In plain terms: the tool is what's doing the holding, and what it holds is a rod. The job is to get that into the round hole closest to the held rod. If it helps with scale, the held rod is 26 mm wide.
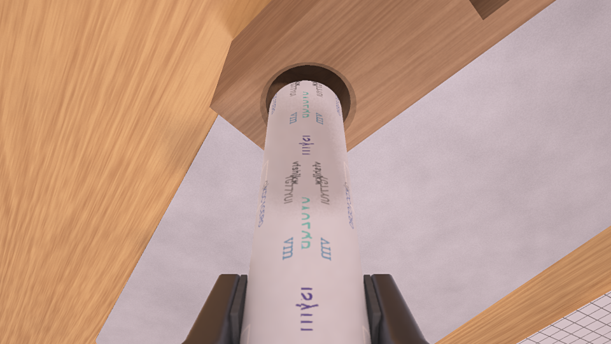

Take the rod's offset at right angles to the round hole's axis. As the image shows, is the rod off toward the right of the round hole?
No

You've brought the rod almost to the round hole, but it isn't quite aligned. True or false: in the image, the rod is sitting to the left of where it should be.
True

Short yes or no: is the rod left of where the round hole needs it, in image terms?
Yes
